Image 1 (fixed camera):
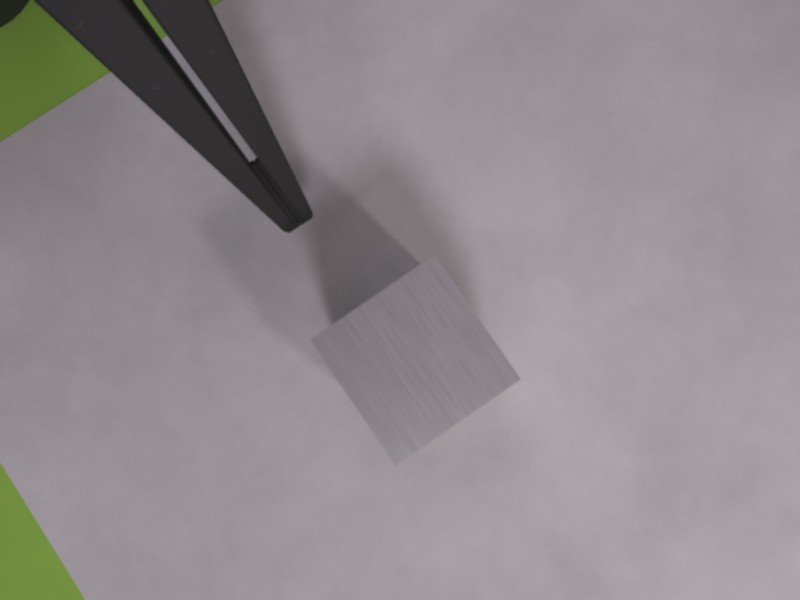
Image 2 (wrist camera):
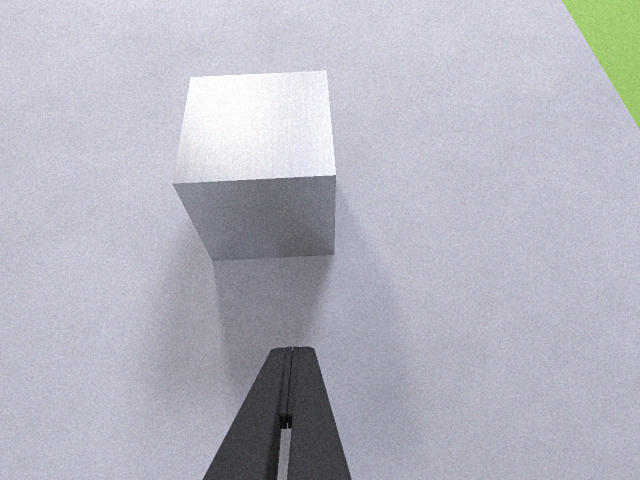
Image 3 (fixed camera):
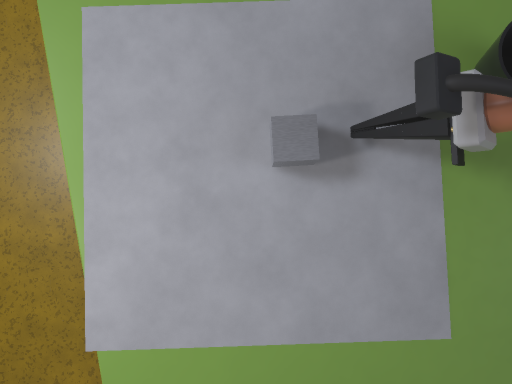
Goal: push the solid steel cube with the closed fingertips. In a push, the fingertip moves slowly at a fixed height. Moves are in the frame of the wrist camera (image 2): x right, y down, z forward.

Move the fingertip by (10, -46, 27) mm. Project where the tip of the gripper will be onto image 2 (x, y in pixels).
(323, 213)

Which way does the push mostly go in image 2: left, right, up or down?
up

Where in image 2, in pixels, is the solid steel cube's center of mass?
(266, 170)

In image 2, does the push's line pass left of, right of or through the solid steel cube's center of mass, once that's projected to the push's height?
Right of it

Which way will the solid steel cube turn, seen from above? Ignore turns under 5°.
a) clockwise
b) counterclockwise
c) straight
b
